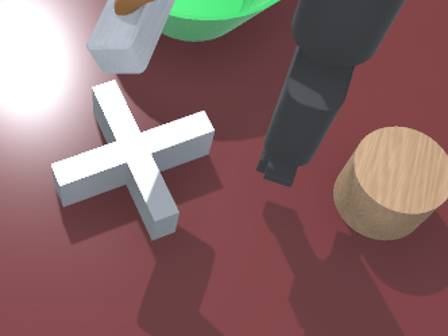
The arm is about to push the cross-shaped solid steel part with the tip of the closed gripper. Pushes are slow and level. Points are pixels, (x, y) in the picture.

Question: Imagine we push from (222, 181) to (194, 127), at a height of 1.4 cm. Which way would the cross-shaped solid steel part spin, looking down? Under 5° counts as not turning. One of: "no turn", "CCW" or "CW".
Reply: CCW
